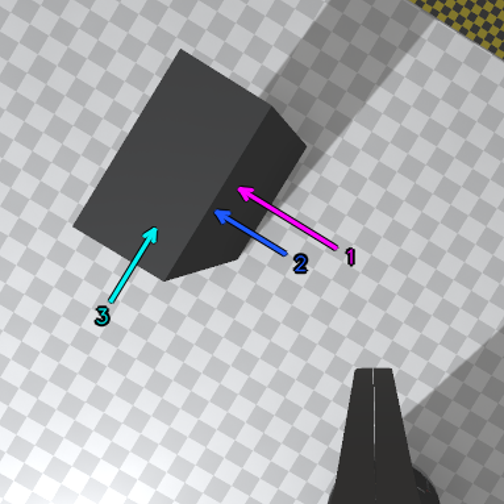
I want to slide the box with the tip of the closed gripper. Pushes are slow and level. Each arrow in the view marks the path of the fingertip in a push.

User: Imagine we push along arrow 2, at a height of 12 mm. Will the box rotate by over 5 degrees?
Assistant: Yes
